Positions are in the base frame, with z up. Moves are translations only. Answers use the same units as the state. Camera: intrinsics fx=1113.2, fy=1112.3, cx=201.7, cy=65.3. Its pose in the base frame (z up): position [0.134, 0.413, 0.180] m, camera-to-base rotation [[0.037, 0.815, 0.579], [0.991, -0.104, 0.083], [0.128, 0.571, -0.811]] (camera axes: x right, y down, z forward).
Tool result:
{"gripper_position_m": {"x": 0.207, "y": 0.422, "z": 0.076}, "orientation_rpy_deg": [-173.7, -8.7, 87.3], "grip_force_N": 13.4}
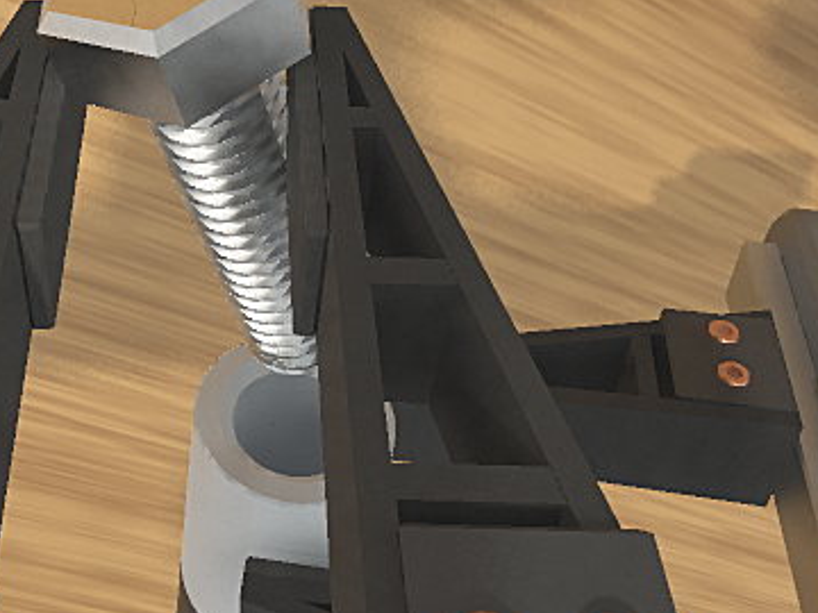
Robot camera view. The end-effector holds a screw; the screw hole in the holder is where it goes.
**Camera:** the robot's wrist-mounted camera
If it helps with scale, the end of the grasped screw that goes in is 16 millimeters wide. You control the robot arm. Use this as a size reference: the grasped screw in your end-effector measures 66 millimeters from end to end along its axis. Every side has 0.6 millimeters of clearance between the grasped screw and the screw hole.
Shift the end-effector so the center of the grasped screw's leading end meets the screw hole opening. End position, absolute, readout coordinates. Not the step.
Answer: {"x": 0.218, "y": 0.420, "z": 0.081}
